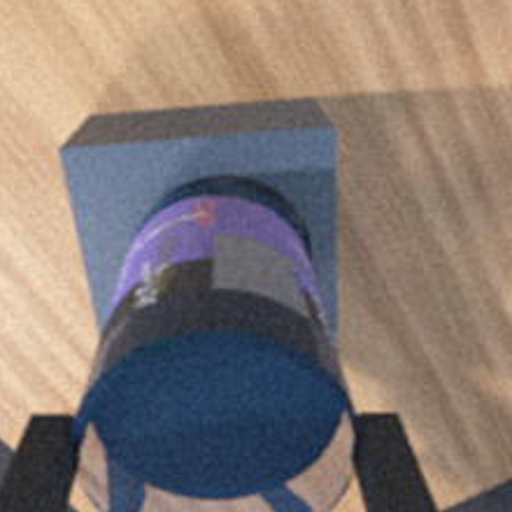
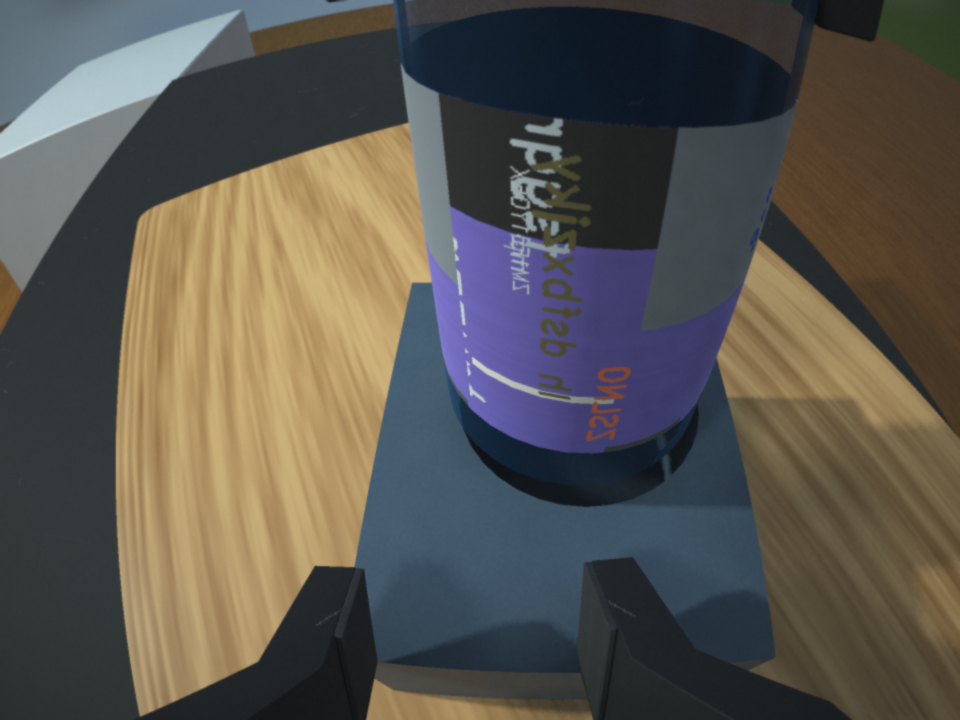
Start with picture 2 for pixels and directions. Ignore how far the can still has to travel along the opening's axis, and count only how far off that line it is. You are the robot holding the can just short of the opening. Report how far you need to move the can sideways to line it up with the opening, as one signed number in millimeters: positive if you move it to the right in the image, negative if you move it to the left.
+2.6 mm
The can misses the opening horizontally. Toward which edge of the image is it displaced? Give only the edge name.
left
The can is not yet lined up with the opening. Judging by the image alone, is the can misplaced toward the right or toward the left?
Toward the left
